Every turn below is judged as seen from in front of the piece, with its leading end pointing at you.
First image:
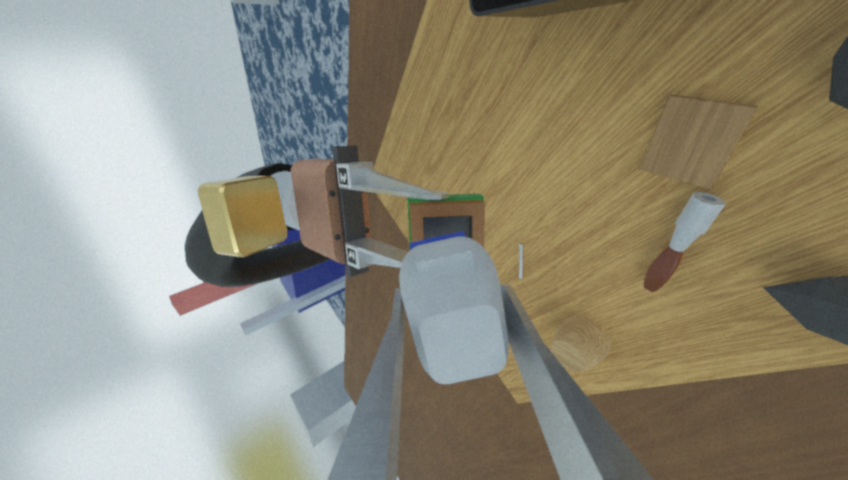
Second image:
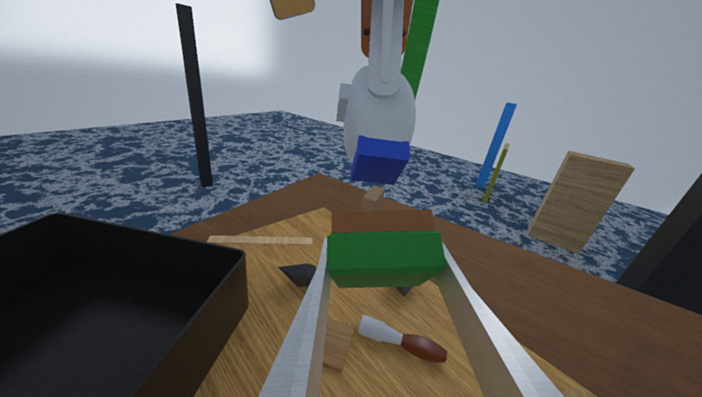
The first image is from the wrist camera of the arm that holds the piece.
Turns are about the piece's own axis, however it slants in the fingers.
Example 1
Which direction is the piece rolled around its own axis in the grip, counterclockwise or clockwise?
clockwise
